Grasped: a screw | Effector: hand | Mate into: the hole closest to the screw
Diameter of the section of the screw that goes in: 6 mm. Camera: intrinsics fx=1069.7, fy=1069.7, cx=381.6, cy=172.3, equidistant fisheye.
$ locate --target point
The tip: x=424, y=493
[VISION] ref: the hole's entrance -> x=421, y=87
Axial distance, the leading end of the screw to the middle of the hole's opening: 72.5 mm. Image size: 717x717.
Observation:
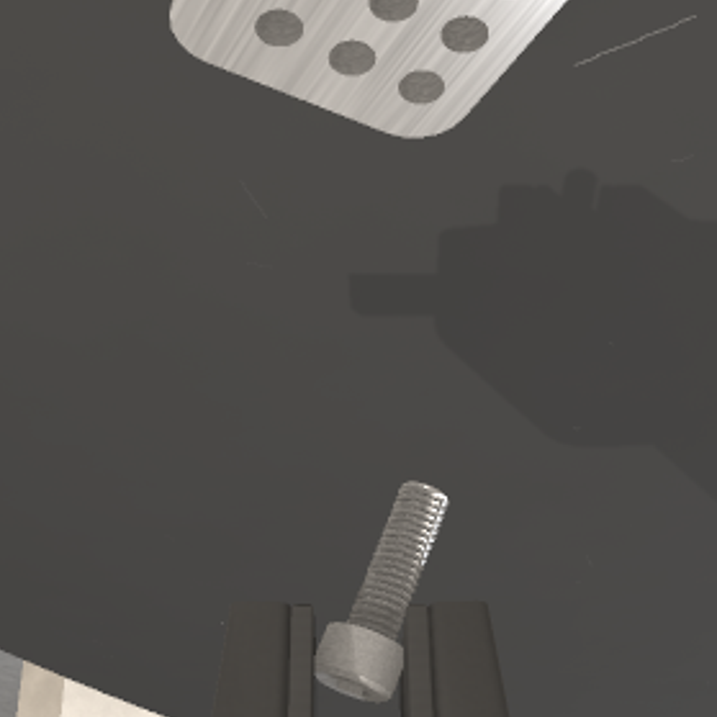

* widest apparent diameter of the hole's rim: 46 px
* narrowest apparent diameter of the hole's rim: 34 px
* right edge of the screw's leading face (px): x=448, y=500
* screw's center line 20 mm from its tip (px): x=364, y=647
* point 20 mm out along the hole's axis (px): x=427, y=179
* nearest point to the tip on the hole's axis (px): x=446, y=505
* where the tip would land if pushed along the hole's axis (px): x=405, y=71
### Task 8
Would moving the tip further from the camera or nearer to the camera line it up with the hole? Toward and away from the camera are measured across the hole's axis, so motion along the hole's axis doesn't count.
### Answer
further
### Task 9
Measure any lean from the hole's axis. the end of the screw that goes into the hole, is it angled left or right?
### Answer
right
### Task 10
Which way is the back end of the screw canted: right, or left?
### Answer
It's canted left.
